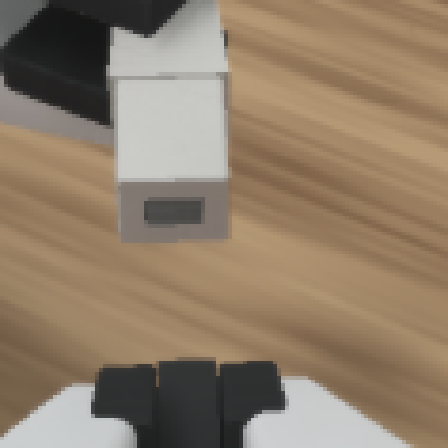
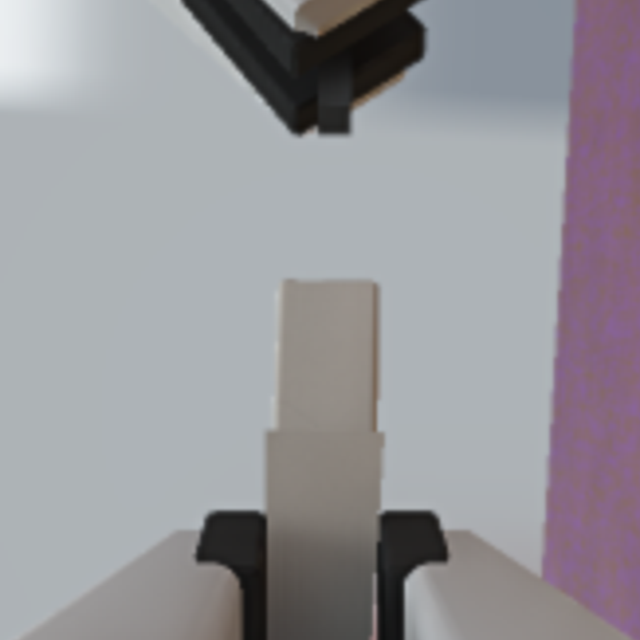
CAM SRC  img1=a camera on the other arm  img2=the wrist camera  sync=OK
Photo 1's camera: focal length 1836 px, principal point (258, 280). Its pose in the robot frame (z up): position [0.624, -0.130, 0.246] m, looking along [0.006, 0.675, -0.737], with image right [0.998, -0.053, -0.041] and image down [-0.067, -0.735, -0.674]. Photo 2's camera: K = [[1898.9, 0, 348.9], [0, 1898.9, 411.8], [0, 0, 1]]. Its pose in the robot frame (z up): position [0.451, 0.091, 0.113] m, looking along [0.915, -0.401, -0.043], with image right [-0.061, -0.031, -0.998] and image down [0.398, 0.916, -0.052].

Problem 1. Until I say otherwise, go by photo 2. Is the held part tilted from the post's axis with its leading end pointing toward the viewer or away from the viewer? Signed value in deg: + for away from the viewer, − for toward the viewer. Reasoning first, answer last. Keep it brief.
Leading end at (328, 307)
30 mm back along its center line: (321, 601)
If it were straight, that would be at (329, 601)
The difference has a component of 0.6 px toward the viewer
At about 3.37 px/mm, that's 0.6 / 3.37 = 0.2 mm
Its rear end leans asin(0.2 / 30) = 0° that way
So: 0
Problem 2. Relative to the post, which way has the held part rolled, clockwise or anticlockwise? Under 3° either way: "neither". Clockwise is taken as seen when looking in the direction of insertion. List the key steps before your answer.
Across its leading end, its midline runs from (279, 306) to (378, 308)
Matched to the post, that would run from (279, 306) to (378, 308)
So it's rolled about 0°
So: neither
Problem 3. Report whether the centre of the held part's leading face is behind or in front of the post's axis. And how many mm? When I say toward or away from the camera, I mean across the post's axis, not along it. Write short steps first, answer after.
Photo 2: leading end at (328, 307), post at (335, 120)
Photo 1: leading end at (173, 212), post at (187, 370)
Let g be the gap along the axis, d the offset away from photo 2's camera, and s the offset to the right in photo 2
s ≈ -0.7 mm
In photo 2 it looks 18.1 mm out along the axis: 0.85 g + 0.53 d = 18.1
In photo 1 it looks -0.9 mm across the axis (right is positive): 1.0 d - 0.01 s = -0.9
Solving: g = 21.9 mm, d = -0.9 mm
So: 0.9 mm in front
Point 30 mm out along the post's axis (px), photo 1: (181, 166)
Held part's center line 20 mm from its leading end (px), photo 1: (169, 88)
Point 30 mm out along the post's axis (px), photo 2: (336, 386)
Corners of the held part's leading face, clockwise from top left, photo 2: (278, 277), (379, 280), (376, 335), (280, 333)
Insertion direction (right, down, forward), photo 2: [-0.01, -0.92, 0.40]
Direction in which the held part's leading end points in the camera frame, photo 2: [0.02, -0.91, 0.40]
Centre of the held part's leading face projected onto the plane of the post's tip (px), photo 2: (328, 115)
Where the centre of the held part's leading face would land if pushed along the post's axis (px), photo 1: (178, 366)
